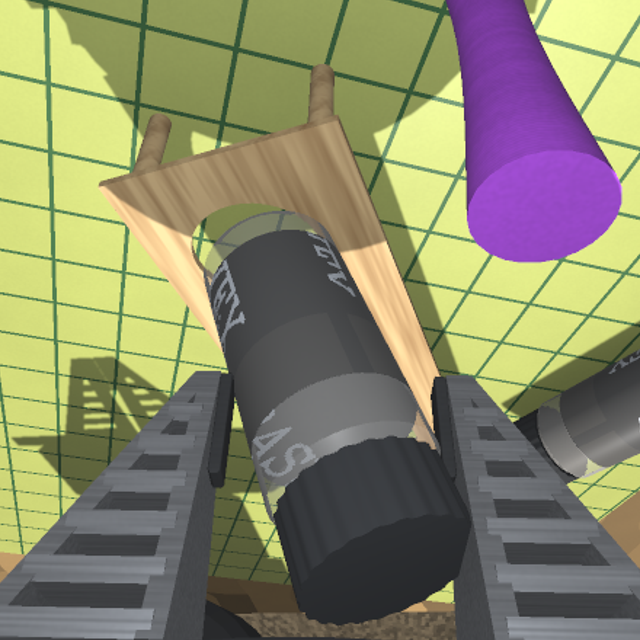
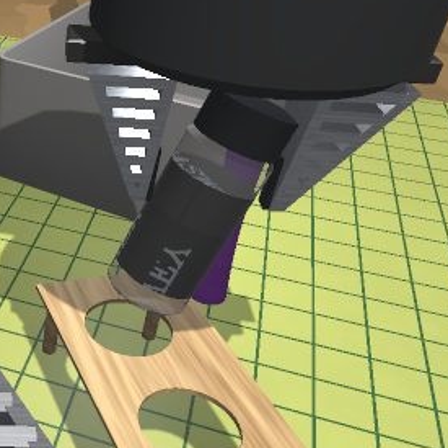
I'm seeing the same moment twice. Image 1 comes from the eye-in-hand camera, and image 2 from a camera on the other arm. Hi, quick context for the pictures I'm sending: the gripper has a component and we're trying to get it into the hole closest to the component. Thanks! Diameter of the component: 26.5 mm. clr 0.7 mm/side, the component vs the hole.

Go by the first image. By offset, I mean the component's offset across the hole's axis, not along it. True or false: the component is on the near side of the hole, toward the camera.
True
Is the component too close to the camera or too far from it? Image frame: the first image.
Too close
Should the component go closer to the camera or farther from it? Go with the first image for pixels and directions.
Farther
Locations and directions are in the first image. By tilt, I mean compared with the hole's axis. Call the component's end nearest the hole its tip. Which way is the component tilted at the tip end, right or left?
Left
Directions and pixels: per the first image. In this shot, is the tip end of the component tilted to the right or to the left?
It's tilted to the left.
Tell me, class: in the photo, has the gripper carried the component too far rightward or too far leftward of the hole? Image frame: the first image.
It has carried it too far rightward.
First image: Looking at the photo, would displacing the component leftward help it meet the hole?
Yes
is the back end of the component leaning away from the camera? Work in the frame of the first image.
no
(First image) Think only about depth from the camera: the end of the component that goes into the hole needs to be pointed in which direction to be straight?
Toward the camera
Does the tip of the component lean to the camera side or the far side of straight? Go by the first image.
It leans to the far side, by 10°.
